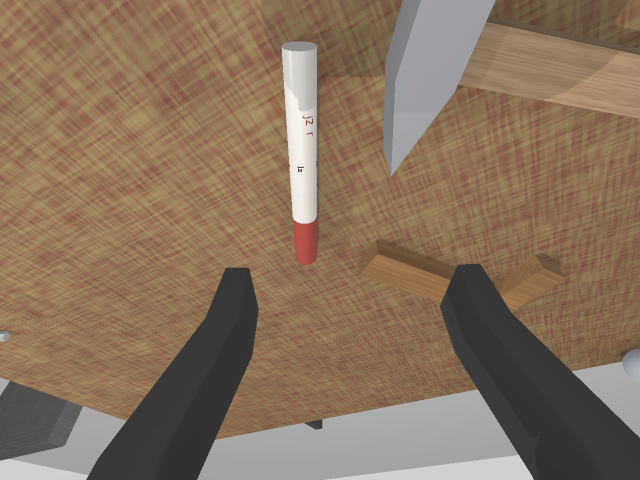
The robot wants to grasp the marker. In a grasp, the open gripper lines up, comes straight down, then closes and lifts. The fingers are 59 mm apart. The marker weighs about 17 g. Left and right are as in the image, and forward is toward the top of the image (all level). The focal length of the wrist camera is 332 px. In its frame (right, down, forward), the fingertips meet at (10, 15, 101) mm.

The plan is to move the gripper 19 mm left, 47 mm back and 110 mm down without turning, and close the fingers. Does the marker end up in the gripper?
Yes

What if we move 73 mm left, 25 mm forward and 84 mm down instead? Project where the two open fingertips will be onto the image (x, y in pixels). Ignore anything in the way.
(101, 99) and (237, 98)

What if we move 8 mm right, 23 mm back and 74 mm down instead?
(294, 200) and (409, 198)

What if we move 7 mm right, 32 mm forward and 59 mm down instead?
(281, 106) and (442, 104)

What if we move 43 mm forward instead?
(226, 166) and (502, 163)
